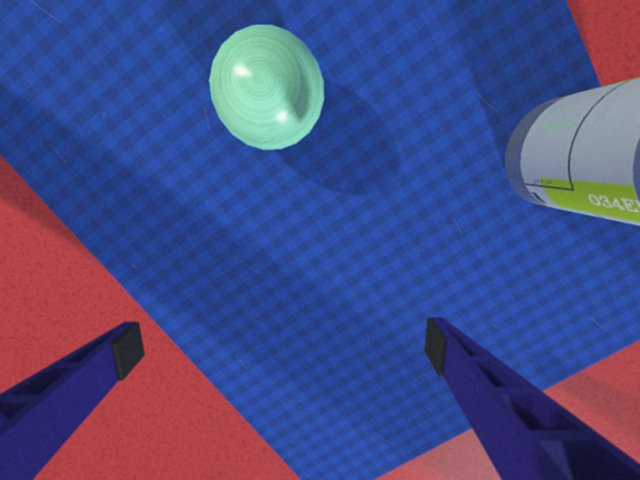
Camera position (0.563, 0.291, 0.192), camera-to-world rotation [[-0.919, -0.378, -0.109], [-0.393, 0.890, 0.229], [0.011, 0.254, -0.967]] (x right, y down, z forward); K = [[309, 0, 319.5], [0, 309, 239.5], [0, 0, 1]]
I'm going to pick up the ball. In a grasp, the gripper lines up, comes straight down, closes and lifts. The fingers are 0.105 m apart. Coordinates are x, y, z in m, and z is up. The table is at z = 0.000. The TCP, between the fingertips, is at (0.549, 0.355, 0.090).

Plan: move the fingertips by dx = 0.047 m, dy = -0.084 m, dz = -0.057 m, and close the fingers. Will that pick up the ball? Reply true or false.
true
